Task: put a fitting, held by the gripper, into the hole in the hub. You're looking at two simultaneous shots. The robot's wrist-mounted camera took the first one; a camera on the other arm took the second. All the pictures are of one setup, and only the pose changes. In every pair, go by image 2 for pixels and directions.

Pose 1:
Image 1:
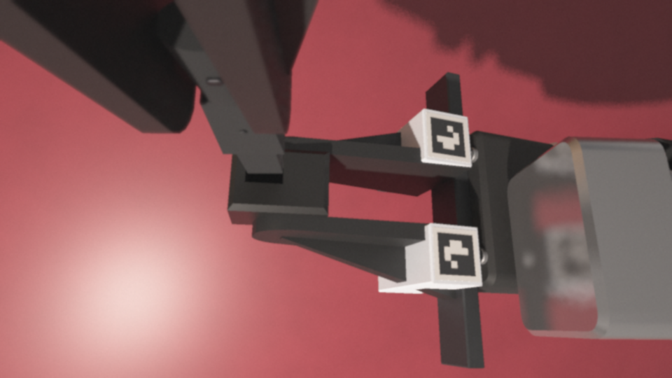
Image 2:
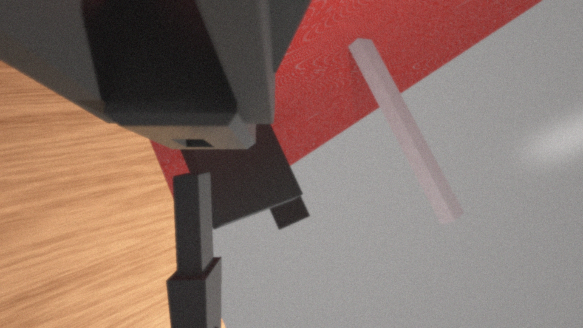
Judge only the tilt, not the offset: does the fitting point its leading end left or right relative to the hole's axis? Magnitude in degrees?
4° left

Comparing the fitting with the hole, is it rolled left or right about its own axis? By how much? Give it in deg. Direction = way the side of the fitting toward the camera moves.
1° left

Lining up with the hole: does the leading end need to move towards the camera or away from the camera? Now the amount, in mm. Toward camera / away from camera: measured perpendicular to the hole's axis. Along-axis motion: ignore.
0.3 mm away

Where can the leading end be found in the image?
(192, 173)

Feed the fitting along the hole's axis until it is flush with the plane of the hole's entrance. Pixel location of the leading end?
(193, 143)

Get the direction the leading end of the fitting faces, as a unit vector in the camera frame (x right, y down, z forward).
[-0.03, -1.00, -0.04]

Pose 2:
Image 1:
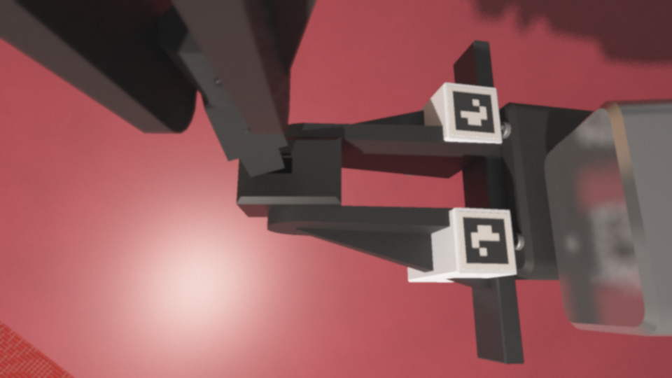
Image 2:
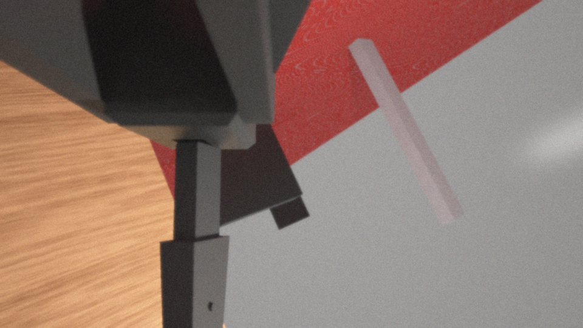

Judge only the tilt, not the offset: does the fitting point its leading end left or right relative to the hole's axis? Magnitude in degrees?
0°

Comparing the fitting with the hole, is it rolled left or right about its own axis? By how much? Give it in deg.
16° left

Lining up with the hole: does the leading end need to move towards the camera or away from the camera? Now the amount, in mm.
1.5 mm towards

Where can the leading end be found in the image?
(199, 145)

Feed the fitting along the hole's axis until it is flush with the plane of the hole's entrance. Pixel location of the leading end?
(199, 144)

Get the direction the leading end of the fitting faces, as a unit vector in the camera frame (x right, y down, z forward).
[0.00, -1.00, 0.10]

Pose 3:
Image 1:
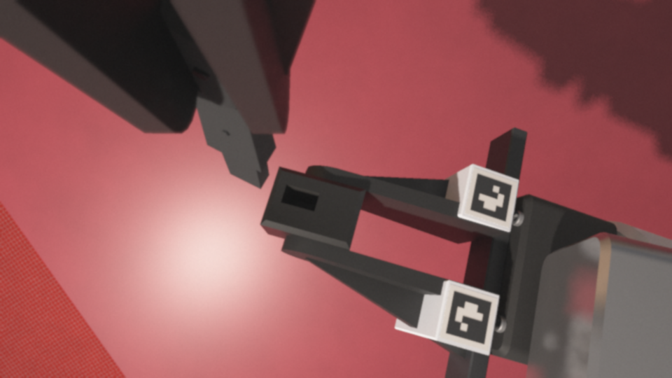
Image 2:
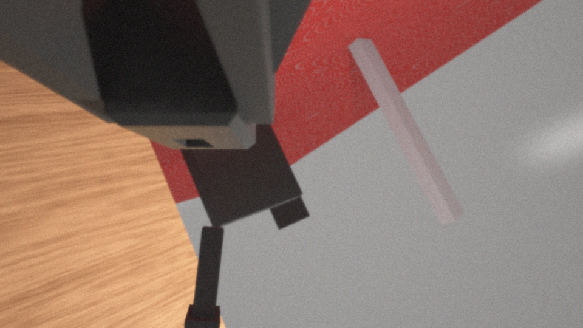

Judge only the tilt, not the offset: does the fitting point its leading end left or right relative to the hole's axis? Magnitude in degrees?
5° right

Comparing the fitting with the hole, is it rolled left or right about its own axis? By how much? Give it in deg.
11° right

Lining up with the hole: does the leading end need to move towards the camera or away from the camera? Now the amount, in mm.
11.4 mm towards

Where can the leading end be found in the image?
(213, 227)

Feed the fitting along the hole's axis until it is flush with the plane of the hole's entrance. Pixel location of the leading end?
(214, 151)

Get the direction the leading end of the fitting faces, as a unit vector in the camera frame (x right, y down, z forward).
[0.08, -0.99, 0.15]

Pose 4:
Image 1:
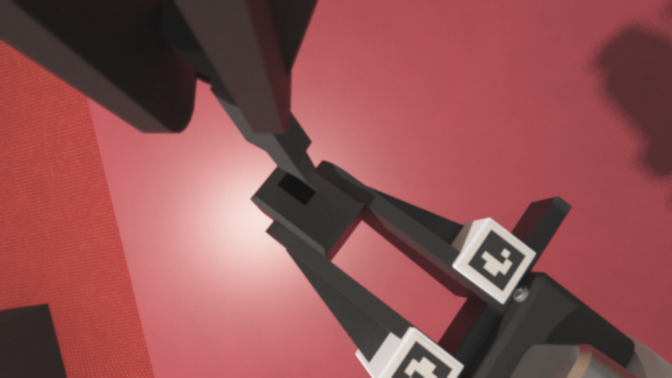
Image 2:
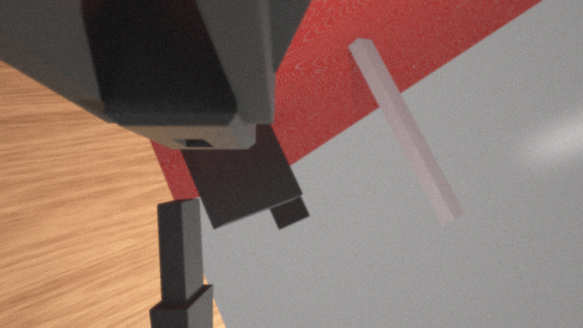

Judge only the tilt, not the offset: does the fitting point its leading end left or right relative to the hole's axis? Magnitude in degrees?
4° left

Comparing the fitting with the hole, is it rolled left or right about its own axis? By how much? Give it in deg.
6° left

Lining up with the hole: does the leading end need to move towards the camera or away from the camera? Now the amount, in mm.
0.9 mm towards

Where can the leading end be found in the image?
(179, 200)

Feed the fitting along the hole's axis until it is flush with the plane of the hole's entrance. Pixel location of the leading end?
(181, 143)

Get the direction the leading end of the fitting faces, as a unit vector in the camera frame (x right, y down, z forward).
[-0.05, -1.00, 0.01]

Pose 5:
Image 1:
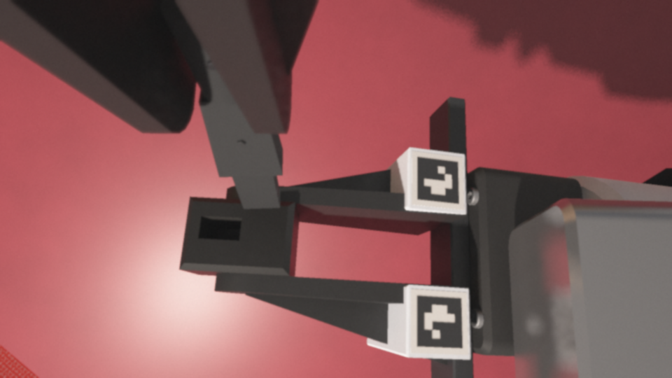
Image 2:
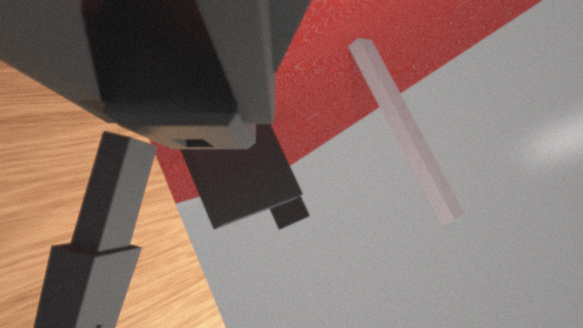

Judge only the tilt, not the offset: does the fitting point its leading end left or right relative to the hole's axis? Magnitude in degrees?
13° right

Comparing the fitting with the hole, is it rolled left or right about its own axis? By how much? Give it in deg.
5° left

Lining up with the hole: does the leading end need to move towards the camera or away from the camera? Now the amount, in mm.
7.0 mm away

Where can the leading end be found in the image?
(132, 138)

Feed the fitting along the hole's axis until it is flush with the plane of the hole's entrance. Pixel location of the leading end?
(132, 134)

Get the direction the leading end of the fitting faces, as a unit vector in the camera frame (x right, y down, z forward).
[0.24, -0.97, 0.09]

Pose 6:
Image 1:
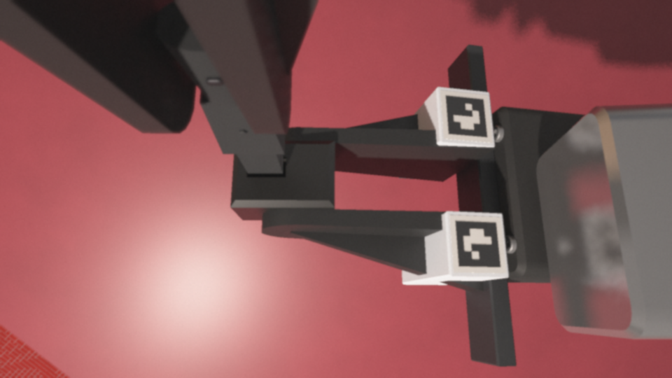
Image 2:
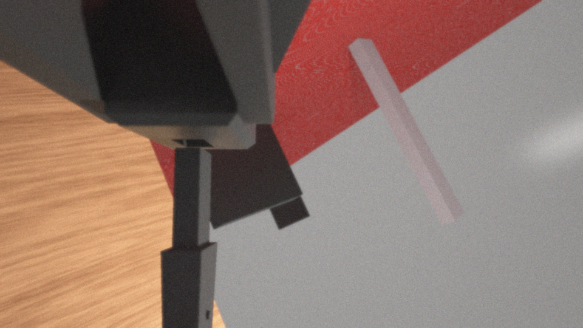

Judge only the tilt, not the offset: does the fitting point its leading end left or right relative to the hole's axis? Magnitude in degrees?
0°

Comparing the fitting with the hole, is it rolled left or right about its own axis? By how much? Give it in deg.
0°

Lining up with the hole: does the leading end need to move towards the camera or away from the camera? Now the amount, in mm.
0.0 mm

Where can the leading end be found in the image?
(194, 150)

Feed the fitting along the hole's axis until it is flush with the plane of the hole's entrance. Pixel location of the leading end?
(194, 143)

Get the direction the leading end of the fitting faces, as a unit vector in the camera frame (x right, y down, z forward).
[0.00, -1.00, 0.10]
